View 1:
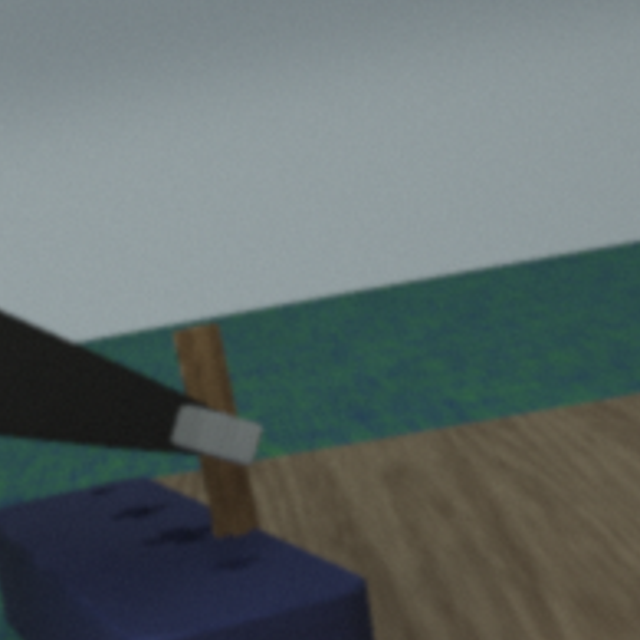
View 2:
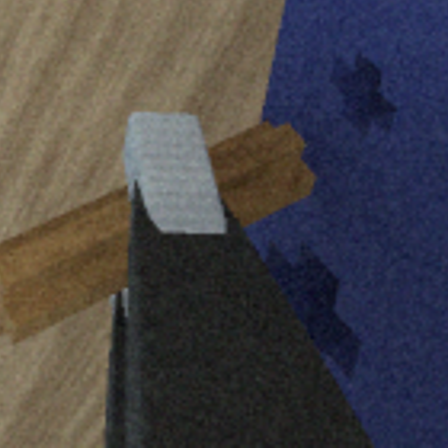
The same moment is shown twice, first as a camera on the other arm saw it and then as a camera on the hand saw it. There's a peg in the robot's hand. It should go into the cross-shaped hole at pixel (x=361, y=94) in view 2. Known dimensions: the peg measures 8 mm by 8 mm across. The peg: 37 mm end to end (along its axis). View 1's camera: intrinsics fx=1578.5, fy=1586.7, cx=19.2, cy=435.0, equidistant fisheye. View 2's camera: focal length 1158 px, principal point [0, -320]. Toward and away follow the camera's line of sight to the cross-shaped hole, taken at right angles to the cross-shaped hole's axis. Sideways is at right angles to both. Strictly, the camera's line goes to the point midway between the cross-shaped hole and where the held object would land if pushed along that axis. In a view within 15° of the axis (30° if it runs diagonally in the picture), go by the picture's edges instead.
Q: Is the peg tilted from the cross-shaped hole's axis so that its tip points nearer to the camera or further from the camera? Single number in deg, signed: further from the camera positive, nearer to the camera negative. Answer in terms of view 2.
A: -2

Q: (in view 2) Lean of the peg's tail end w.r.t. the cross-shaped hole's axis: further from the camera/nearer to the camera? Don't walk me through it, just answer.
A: further

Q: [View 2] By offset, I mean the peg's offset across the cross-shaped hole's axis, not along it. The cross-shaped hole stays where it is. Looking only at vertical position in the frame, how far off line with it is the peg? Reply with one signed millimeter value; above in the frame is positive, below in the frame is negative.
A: -2.9 mm

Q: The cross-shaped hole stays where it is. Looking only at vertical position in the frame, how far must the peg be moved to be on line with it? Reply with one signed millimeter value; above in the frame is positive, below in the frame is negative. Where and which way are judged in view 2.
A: +2.9 mm

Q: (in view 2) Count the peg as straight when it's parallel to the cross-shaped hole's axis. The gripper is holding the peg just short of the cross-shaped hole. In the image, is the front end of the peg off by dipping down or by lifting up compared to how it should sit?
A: up

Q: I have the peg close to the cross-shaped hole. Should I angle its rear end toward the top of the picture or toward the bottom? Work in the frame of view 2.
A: Top

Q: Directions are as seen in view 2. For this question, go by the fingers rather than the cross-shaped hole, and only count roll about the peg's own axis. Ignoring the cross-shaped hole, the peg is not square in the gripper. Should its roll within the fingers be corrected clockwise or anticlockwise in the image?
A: Anticlockwise

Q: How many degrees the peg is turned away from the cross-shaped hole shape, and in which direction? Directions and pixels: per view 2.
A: 8° clockwise

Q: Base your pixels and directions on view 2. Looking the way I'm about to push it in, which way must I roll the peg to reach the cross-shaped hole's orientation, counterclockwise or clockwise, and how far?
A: Counterclockwise, 8°.

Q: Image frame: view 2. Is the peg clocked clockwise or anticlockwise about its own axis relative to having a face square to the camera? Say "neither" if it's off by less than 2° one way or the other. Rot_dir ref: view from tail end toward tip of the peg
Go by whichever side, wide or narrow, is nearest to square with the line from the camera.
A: anticlockwise

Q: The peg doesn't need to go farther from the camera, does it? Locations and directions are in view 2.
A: No, it doesn't.
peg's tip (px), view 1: [237, 531]
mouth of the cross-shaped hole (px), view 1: [233, 563]
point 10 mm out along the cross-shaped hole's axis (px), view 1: [223, 507]
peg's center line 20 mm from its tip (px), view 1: [215, 423]
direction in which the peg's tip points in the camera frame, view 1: [0.21, 0.97, 0.09]
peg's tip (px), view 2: [288, 156]
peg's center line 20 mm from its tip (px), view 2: [141, 227]
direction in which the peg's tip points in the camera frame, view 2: [0.87, -0.17, 0.46]
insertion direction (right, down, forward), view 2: [0.87, -0.12, 0.47]
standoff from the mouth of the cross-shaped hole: 2.4 mm
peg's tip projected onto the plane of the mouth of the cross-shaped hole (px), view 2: [304, 149]
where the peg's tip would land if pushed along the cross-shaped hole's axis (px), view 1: [239, 544]
